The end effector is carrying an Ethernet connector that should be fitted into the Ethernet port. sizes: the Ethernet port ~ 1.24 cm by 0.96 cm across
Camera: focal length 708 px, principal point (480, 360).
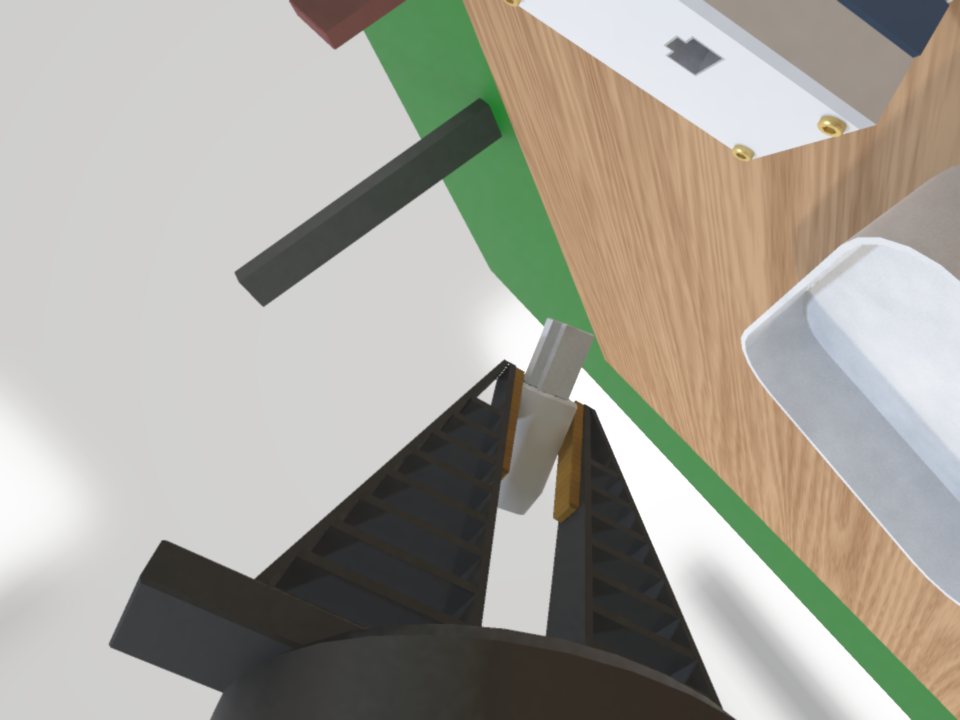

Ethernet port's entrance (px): (694, 57)
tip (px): (573, 327)
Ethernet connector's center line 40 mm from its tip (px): (505, 495)
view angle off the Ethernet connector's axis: 89 degrees
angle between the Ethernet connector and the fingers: 56 degrees
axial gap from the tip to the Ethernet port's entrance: 62.2 mm
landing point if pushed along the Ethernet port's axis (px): (716, 73)
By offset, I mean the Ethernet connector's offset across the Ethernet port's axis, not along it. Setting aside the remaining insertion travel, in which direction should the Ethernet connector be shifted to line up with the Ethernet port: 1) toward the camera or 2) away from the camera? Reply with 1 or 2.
1
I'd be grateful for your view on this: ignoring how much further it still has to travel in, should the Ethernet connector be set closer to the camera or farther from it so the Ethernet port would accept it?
closer
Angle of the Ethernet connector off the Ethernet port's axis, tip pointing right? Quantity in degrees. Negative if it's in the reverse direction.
-7
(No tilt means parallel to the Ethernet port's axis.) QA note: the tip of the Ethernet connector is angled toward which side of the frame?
Left
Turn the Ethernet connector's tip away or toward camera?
away
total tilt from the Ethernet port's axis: 8 degrees
